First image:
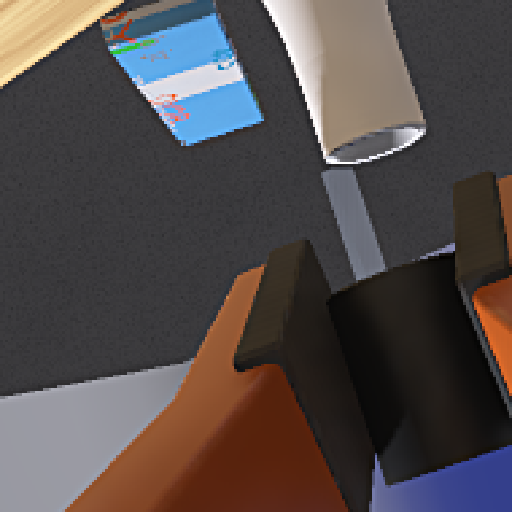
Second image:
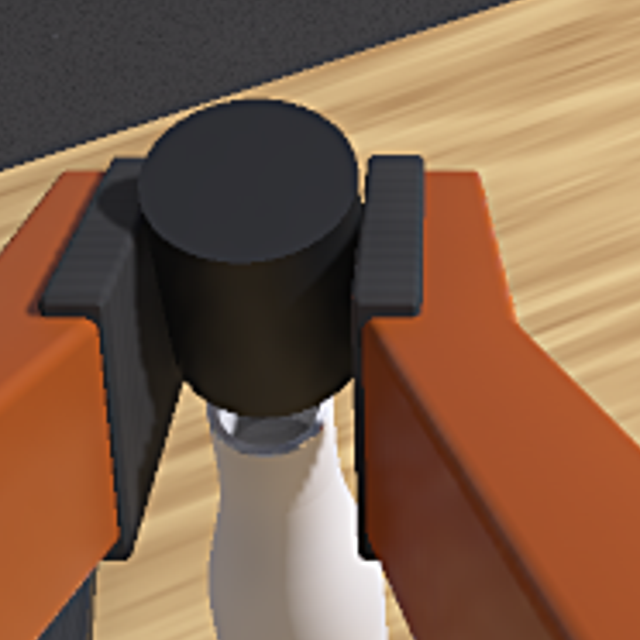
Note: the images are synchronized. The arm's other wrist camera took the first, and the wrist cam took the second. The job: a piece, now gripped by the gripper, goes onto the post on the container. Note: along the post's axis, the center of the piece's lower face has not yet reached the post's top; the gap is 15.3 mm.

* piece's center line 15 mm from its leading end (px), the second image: [255, 225]
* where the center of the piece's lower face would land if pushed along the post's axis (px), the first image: [355, 144]
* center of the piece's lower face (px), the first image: [399, 276]
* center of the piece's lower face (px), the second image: [271, 338]
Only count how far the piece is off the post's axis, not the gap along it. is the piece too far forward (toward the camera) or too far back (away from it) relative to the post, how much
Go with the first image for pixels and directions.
too far forward, 4 mm
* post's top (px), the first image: [377, 145]
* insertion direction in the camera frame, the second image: [0.02, 0.62, 0.79]
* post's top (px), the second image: [268, 402]
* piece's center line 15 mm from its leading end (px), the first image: [444, 409]
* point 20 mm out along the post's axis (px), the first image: [434, 314]
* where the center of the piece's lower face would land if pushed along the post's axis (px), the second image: [284, 436]
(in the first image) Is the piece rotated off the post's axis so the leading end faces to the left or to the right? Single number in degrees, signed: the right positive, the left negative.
0
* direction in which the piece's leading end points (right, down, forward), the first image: [-0.32, -0.94, 0.15]
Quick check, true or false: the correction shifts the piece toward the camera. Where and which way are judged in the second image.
False
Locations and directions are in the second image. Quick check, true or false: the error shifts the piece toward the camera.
True
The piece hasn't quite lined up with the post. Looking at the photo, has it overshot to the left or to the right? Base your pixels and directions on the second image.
It has overshot to the right.
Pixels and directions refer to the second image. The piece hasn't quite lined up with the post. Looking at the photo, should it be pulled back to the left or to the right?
It should be pulled back to the left.
